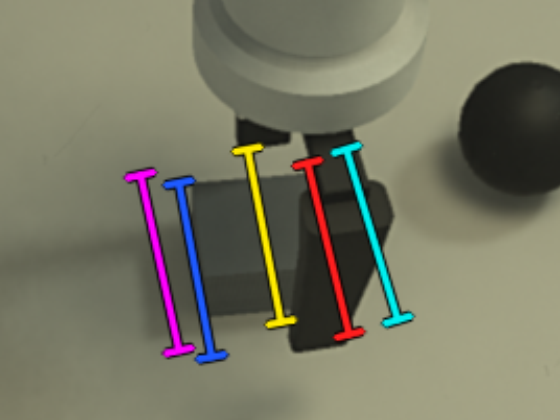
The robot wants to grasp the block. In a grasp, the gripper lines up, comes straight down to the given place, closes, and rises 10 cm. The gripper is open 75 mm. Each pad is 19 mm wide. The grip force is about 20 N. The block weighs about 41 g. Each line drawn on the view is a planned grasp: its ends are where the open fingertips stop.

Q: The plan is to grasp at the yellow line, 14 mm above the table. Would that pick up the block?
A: Yes.
